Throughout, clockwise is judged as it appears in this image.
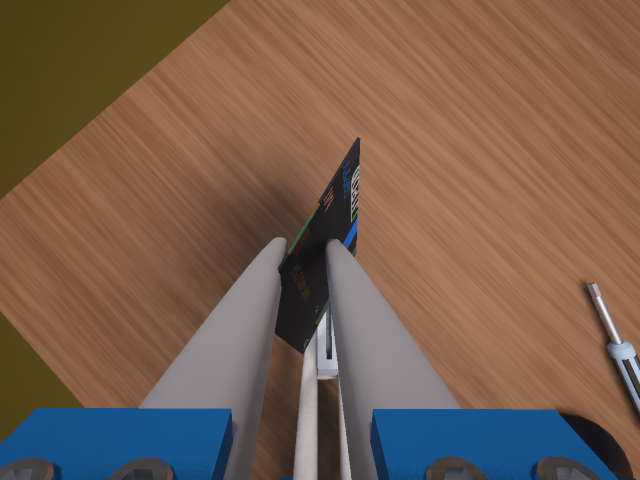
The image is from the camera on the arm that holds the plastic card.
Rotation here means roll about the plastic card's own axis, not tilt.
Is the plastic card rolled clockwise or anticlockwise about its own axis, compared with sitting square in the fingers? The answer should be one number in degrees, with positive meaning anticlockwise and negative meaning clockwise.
-28.3
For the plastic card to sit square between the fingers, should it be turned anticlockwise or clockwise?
Anticlockwise
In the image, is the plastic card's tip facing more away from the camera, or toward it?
Away
